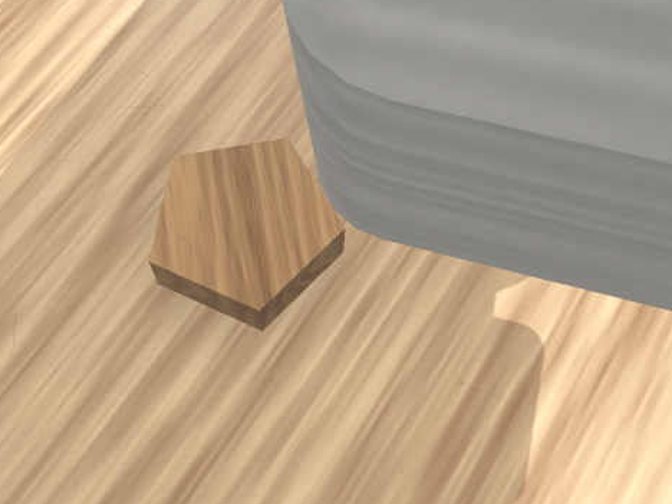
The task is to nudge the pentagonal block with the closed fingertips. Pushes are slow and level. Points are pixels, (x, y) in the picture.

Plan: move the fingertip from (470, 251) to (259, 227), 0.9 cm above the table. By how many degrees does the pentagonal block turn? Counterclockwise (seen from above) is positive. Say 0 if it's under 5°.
0
